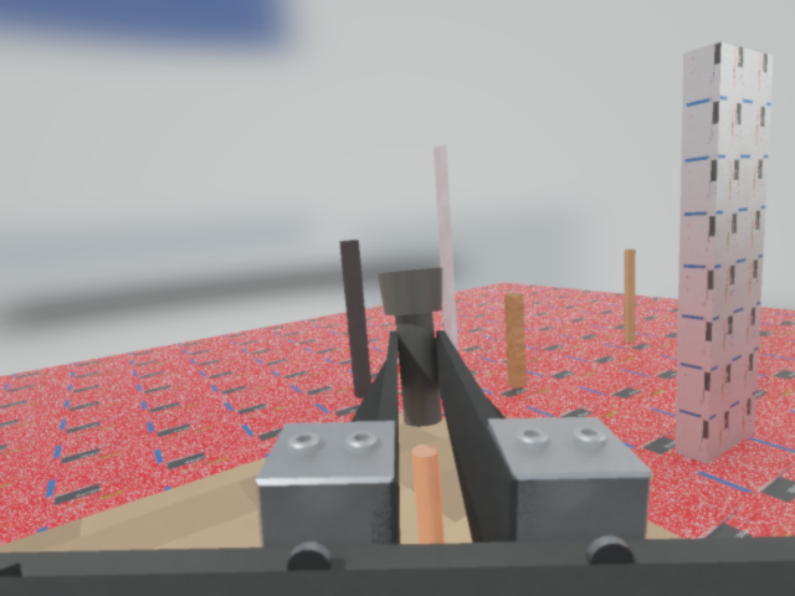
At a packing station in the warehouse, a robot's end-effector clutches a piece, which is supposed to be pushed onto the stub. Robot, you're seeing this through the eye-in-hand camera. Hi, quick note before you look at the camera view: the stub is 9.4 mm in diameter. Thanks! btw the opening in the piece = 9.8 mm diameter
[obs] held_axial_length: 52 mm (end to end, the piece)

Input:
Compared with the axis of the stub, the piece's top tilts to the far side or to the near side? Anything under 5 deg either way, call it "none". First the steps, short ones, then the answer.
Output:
If it were straight, the piece would be seen about 66° from end-on
It's seen about 73° from end-on
Its top leans 73 - 66 = 7° to the far side, so its leading end points to the near side
=> Far side
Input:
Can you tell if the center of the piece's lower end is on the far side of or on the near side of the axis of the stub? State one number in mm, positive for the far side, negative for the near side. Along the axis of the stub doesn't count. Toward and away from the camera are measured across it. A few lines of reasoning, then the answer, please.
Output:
Leading end at [423, 420], stub at [424, 450]
Gap along the axis ≈ 11.9 mm
Pushed straight on, it lands at [425, 452]
Its miss has a component of 2.5 px to the near side
Scale that way ≈ 1.39 px/mm
Offset = 2.5 / 1.39 = 1.8 mm
=> -1.8
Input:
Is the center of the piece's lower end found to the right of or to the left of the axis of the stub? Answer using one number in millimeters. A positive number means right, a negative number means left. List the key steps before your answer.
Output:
Leading end at [423, 420], stub at [424, 450]
Gap along the axis ≈ 11.9 mm
Pushed straight on, it lands at [425, 452]
Its miss has a component of 0.4 px right
Scale that way ≈ 2.85 px/mm
Offset = 0.4 / 2.85 = 0.1 mm
=> +0.1
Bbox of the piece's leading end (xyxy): [403, 415, 442, 427]
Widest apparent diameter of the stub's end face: 26 px
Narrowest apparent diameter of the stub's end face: 13 px
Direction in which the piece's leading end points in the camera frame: [0.09, 1.00, 0.04]
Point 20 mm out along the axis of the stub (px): [421, 396]
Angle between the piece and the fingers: 98 deg
